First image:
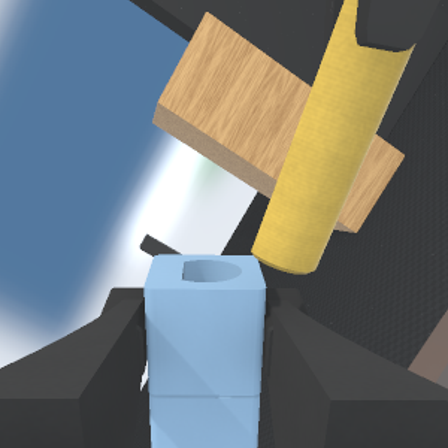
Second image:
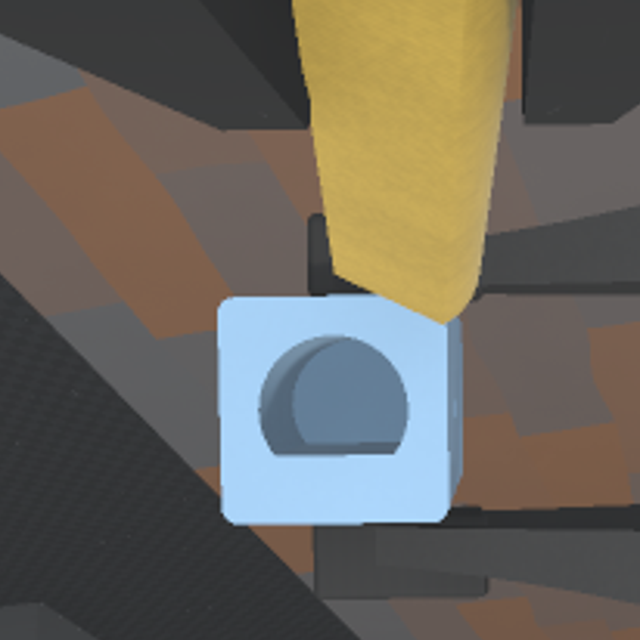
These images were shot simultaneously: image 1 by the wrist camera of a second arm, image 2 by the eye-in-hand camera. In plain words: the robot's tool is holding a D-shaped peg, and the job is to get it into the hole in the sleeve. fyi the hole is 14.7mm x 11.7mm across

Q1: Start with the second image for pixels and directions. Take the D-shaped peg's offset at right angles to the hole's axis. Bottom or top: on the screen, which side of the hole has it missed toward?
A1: top

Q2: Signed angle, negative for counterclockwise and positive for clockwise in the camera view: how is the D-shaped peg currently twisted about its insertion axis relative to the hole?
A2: 27°

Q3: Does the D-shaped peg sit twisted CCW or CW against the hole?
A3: It sits twisted 27° CW.

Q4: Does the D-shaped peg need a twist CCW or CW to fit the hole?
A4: It needs a 27° twist CCW.

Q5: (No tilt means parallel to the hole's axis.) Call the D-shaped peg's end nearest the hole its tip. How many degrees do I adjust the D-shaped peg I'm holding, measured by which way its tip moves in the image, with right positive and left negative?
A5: 4°

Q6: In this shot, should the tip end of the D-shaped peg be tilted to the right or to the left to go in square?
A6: It should be tilted to the right.

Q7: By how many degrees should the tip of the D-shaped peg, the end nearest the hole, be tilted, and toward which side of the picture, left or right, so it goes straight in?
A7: 4° to the right

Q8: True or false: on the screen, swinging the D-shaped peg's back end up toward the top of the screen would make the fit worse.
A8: True

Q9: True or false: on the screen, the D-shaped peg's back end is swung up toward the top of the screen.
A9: True

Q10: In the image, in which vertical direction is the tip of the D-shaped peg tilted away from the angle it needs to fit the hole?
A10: Down

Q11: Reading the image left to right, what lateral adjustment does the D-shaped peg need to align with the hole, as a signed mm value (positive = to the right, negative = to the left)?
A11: -7.6 mm
